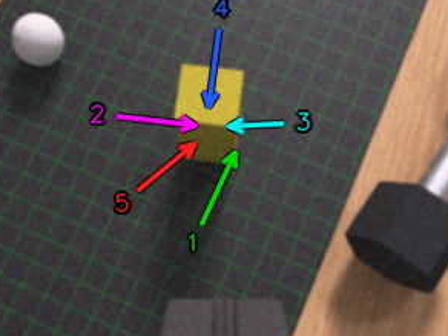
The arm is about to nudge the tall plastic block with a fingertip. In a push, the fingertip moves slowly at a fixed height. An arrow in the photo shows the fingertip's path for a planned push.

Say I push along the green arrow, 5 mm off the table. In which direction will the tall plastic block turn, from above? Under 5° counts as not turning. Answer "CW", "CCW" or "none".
CCW
